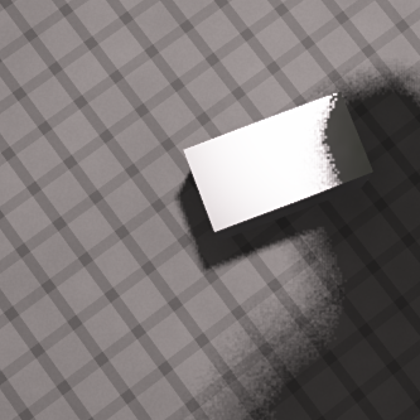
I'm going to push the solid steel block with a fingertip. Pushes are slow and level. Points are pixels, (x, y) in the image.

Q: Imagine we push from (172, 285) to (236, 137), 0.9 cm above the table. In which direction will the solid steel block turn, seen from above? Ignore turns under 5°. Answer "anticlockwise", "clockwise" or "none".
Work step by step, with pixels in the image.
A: In the image, it goes mostly up.
The center of mass is at (277, 169).
The push's line passes left of the center of mass.
Pushing up, left of the center of mass, turns it clockwise.
Answer: clockwise
